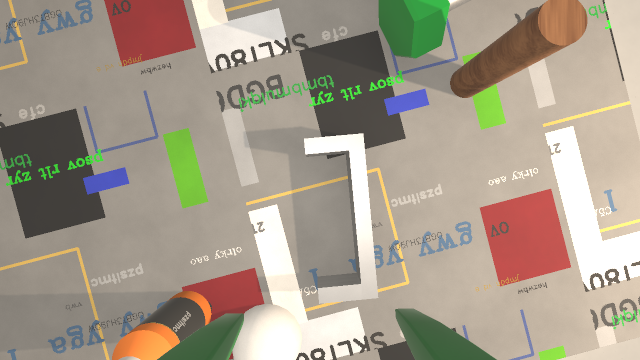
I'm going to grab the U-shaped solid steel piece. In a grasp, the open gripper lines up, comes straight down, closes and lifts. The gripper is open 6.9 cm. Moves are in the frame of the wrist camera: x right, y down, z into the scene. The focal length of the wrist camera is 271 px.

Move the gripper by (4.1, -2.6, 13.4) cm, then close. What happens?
It's held firmly, and lifts cleanly.

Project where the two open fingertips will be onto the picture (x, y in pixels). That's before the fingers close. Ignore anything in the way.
(326, 218) and (398, 216)

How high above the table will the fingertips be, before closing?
2.3 cm
